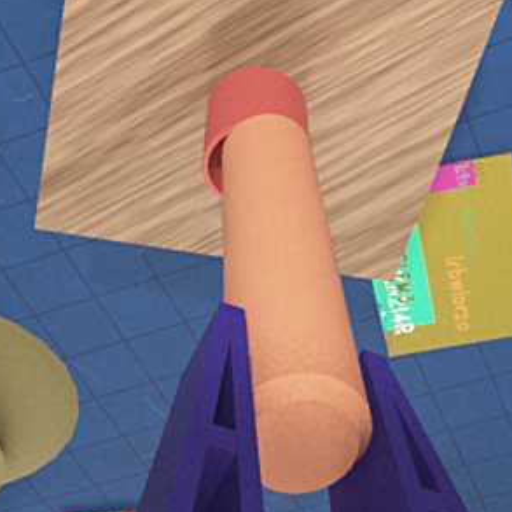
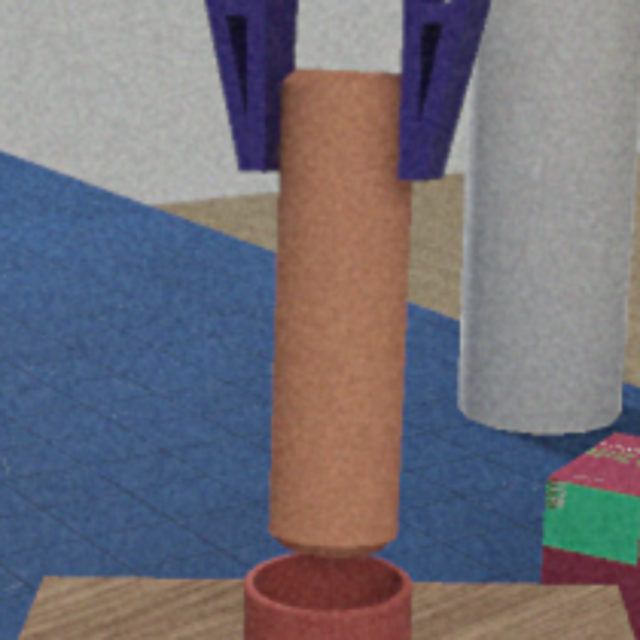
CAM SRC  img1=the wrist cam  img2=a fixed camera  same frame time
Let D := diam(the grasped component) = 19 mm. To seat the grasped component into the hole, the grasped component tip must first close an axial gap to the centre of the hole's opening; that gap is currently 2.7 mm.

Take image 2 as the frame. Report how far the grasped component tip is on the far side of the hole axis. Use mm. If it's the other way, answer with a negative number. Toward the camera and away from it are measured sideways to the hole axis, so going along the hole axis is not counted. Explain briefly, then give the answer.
Image 2: tip at [332, 545], hole at [328, 581]
Image 1: tip at [266, 149], hole at [256, 166]
Let g be the gap along the axis, d the offset away from image 2's camera, and s the offset to the right in image 2
s ≈ 0.6 mm
In image 2 it looks 5.3 mm out along the axis: 0.92 g + 0.38 d = 5.3
In image 1 it looks -3.6 mm out along the axis: 0.66 g - 0.74 d + 0.15 s = -3.6
Solving: g = 2.7 mm, d = 7.4 mm
Final answer: 7.4

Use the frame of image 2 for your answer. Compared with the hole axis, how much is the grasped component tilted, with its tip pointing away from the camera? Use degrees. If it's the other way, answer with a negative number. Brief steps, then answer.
If it were straight, the grasped component would be seen about 69° from end-on
It's seen about 77° from end-on
Its tail end leans 77 - 69 = 8° farther from the camera, so its tip points closer to the camera
Final answer: -8

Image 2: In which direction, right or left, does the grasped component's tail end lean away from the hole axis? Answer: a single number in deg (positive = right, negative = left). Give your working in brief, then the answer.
Tip at [332, 545]
50 mm back along its center line: [344, 203]
If it were straight, that would be at [336, 209]
The difference has a component of 8.1 px right
At about 7.11 px/mm, that's 8.1 / 7.11 = 1.1 mm
Its tail end leans asin(1.1 / 50) = 1° that way, so its tip points left
Final answer: 1
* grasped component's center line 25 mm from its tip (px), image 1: [275, 224]
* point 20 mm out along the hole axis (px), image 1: [256, 237]
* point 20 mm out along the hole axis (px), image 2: [329, 450]
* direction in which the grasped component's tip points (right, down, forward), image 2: [-0.04, 0.97, 0.22]
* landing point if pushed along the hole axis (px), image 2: [332, 562]
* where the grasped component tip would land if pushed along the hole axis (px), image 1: [266, 140]
